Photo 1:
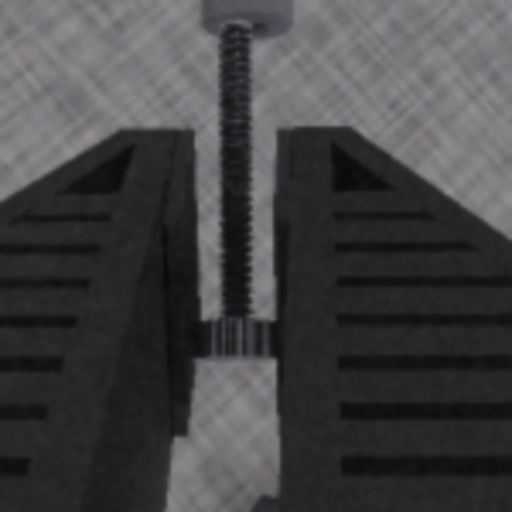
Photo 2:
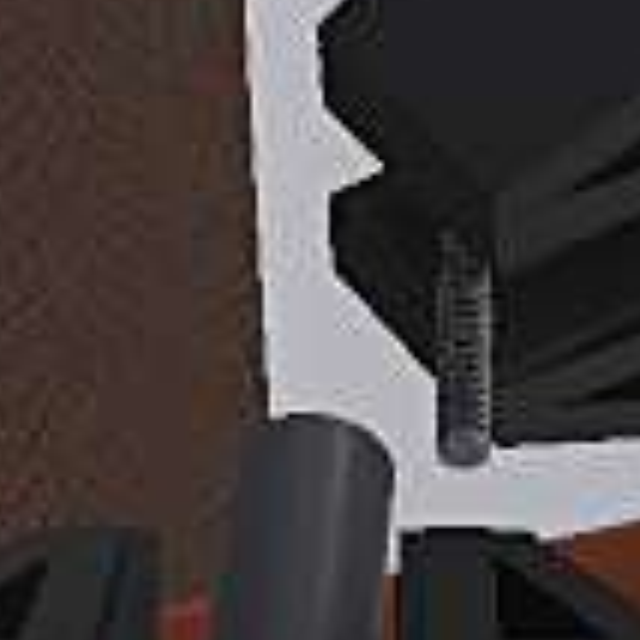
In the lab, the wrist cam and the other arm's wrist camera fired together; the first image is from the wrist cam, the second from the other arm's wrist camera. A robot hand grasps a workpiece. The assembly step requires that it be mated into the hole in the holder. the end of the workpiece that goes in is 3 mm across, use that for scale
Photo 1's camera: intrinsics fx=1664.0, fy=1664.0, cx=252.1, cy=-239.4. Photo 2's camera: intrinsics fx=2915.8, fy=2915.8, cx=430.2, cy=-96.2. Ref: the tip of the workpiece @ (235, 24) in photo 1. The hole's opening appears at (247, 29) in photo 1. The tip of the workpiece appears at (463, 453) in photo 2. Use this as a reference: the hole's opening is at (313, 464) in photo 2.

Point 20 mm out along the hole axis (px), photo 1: (247, 260)
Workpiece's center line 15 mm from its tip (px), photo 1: (235, 205)
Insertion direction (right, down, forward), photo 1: [0.00, -0.91, 0.41]
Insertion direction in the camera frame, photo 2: [-0.05, 0.59, -0.80]
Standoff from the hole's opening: 2 mm
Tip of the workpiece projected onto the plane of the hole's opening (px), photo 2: (461, 477)
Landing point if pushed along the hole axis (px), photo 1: (235, 5)

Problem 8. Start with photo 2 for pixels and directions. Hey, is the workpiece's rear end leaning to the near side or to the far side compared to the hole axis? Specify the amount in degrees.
0°

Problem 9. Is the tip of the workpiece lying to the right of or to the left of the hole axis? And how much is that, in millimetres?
8 mm right

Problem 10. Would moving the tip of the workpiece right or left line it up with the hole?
Left

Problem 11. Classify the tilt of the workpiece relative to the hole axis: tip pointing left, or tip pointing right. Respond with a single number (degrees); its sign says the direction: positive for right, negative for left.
+2

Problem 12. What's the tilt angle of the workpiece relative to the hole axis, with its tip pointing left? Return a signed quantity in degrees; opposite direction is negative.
-2
